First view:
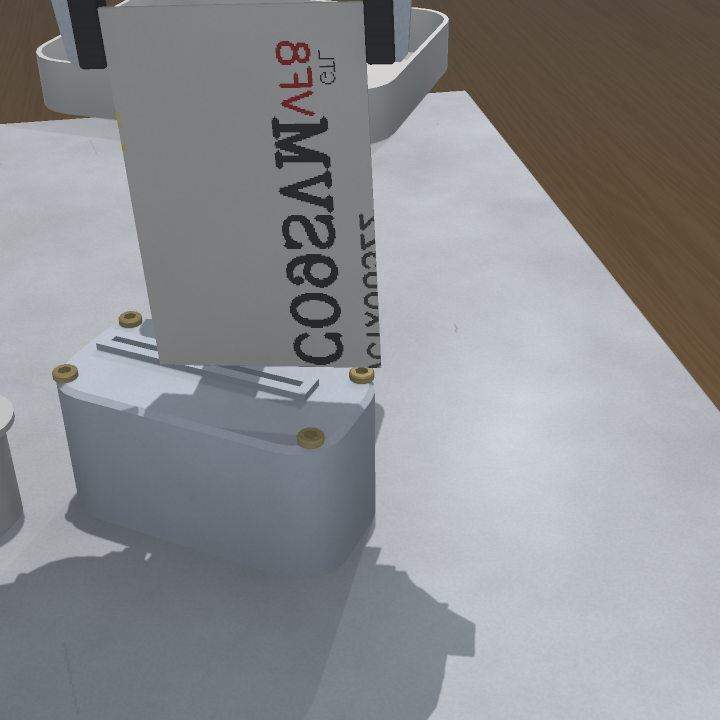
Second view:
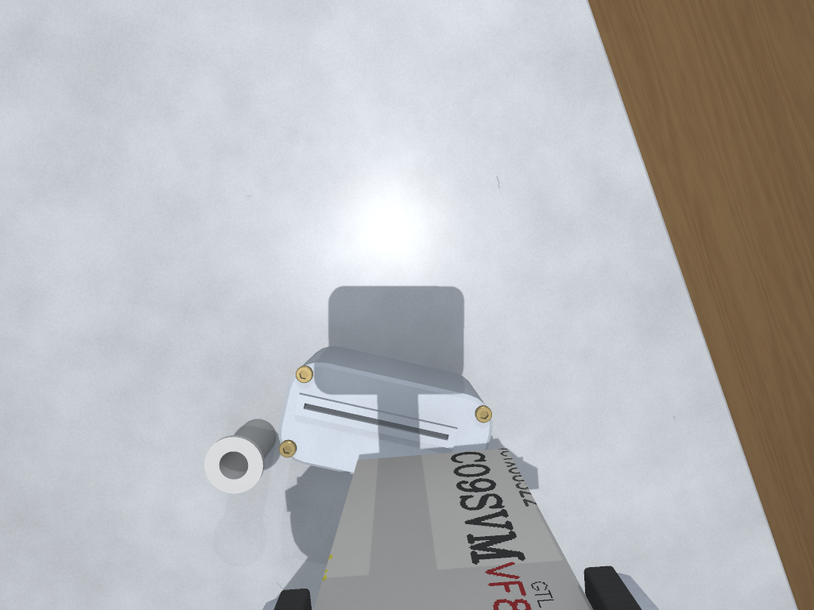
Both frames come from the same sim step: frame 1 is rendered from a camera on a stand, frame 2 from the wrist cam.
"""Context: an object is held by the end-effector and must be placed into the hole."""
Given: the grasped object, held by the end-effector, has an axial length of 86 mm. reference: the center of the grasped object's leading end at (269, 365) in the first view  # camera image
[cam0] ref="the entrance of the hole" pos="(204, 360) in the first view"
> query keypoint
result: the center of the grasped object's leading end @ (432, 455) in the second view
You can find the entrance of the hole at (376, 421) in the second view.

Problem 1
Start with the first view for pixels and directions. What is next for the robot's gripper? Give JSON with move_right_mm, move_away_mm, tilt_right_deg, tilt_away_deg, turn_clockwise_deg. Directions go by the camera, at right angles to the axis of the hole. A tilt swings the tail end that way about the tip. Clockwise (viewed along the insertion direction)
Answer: {"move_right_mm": -15.9, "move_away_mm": 16.0, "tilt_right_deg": 2, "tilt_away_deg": 0, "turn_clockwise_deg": 18}

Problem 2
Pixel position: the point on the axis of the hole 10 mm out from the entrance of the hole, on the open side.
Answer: (201, 326)

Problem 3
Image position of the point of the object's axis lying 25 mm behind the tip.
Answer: (259, 274)

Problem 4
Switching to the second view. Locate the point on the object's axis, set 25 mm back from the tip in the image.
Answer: (435, 488)

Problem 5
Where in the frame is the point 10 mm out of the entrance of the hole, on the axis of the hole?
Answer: (375, 431)

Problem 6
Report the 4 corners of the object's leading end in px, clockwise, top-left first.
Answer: (361, 459), (502, 448), (502, 450), (361, 461)

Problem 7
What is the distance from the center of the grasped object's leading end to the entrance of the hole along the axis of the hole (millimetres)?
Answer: 7.0

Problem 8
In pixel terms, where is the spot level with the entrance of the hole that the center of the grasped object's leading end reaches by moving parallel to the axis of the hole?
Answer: (430, 447)

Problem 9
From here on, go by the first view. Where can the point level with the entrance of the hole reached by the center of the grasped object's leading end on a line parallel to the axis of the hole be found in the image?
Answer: (271, 389)

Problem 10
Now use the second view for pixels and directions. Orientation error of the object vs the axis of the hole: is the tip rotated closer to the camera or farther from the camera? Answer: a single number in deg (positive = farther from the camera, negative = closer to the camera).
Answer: -0.3
